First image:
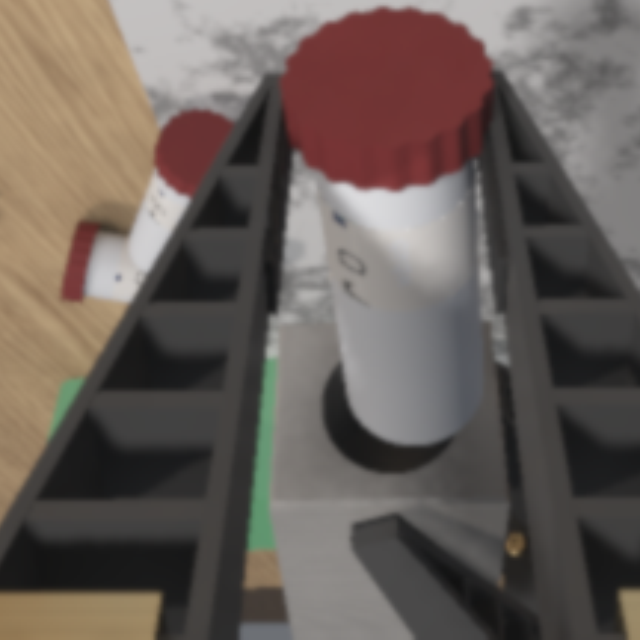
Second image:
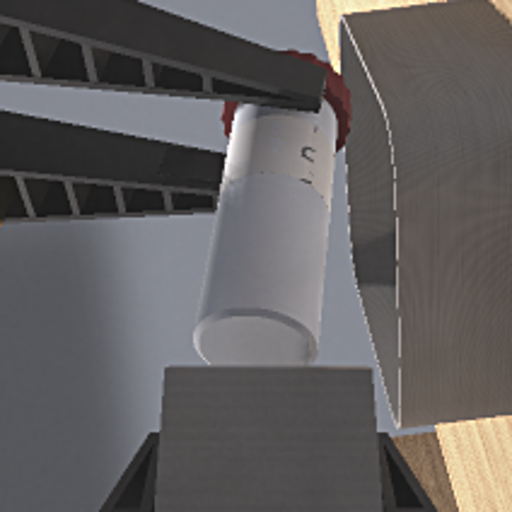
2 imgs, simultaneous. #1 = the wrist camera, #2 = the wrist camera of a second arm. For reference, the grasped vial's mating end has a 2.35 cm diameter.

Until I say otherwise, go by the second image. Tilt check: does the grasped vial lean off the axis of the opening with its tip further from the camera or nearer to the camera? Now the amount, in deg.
nearer, 3 degrees
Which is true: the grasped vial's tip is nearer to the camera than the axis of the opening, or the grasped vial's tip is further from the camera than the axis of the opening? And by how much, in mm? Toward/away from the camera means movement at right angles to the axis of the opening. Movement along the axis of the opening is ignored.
nearer, 4.2 mm
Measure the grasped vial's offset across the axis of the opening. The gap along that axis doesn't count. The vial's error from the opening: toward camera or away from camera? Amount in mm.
Toward camera, 4.2 mm.
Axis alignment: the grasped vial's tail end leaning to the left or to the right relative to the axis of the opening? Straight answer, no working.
right
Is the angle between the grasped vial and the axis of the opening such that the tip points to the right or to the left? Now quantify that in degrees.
left, 6 degrees
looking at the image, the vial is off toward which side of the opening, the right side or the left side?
the left side
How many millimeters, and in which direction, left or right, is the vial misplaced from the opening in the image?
3.0 mm, left
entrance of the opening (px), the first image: [391, 403]
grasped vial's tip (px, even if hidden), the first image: [415, 384]
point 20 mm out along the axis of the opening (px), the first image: [389, 344]
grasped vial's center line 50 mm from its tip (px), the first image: [396, 178]
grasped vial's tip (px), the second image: [254, 350]
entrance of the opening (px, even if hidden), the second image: [270, 419]
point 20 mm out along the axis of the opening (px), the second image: [270, 327]
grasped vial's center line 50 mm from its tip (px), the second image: [280, 164]
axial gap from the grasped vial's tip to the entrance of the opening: 12.1 mm
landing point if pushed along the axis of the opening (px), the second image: [254, 407]
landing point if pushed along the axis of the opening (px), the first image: [415, 419]
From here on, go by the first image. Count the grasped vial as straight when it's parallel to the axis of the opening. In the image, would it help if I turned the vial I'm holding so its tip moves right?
No
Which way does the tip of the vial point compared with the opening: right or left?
Right
